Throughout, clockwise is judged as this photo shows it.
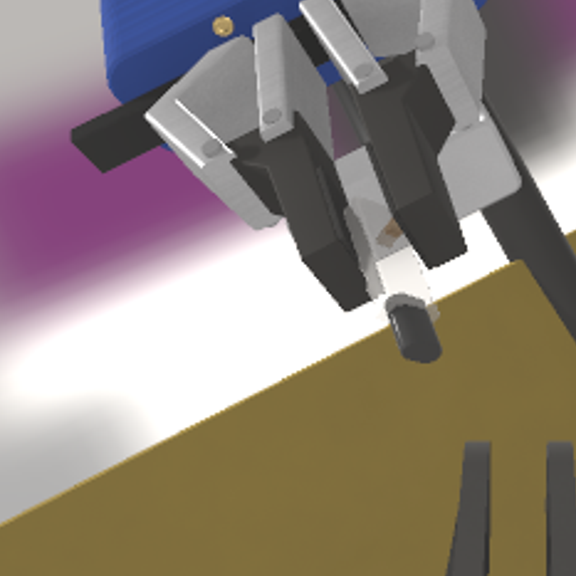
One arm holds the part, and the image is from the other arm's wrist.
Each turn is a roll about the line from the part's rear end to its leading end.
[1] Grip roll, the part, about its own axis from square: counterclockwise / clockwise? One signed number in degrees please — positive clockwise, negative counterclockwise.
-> -31
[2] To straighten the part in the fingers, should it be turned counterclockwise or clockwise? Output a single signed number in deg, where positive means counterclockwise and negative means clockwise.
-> -31
